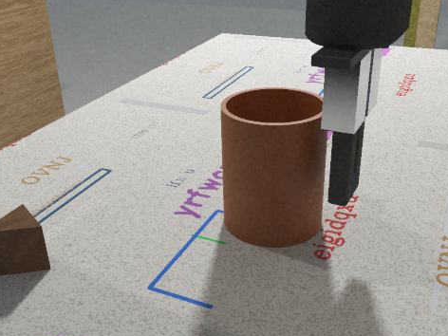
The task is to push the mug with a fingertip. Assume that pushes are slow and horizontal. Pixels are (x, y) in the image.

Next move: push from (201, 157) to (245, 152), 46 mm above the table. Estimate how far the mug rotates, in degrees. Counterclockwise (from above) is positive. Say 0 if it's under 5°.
-15
